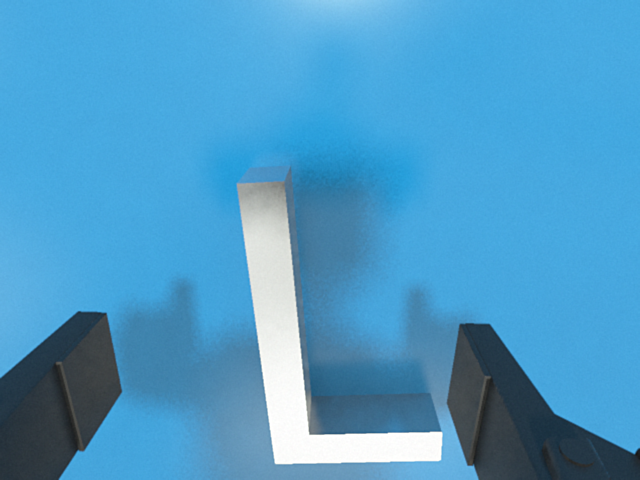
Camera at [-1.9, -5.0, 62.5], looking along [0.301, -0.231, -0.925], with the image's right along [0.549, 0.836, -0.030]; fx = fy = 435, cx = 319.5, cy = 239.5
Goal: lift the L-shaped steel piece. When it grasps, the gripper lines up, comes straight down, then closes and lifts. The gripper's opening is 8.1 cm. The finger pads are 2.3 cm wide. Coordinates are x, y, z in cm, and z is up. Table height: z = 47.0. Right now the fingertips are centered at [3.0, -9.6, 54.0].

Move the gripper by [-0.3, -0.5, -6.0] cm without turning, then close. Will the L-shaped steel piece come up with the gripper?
Yes.

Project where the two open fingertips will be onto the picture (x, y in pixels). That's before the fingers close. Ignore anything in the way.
[175, 253] and [395, 259]
